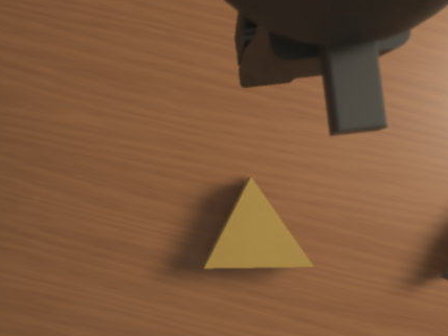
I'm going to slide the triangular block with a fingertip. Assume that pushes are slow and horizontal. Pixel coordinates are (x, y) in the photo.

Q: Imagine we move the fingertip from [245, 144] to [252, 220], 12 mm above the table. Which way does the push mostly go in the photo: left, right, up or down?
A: down

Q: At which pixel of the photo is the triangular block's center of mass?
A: [254, 235]

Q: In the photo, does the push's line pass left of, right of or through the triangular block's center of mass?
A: Through it

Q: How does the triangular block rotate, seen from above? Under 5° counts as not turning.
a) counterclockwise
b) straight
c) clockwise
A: b
